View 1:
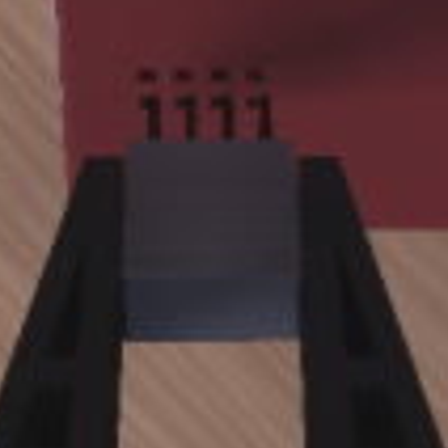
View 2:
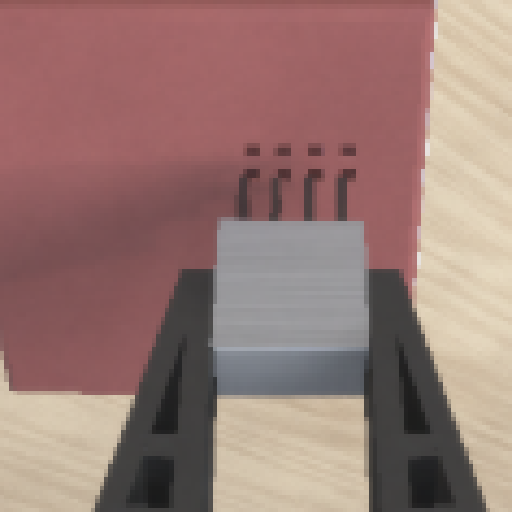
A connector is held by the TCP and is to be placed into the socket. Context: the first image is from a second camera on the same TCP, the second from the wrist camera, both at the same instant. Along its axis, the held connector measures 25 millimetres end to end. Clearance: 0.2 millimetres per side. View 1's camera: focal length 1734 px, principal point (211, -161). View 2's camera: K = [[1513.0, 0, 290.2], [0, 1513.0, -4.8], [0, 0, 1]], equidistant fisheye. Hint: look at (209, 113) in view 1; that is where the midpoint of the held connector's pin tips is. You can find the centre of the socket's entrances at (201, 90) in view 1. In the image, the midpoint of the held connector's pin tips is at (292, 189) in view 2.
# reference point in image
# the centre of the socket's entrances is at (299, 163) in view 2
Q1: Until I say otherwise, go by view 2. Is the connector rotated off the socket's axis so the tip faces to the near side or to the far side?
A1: Near side

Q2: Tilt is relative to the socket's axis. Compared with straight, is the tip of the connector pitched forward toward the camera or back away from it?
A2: The tip is pitched forward toward the camera.

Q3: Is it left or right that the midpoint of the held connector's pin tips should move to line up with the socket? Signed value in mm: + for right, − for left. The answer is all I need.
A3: 0.7

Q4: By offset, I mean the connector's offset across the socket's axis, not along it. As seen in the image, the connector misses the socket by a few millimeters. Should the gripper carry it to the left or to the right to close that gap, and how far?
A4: To the right, 0.7 mm
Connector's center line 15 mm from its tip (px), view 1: (210, 223)
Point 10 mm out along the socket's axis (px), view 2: (299, 227)
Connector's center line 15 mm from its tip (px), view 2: (291, 295)
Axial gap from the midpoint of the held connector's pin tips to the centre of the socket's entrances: 3.8 mm
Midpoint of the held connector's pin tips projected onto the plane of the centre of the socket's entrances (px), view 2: (292, 166)
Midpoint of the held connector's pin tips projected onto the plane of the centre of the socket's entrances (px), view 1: (209, 86)

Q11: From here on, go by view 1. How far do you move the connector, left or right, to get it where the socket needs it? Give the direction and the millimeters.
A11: 0.7 mm left

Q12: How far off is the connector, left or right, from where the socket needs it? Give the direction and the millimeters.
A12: 0.7 mm right
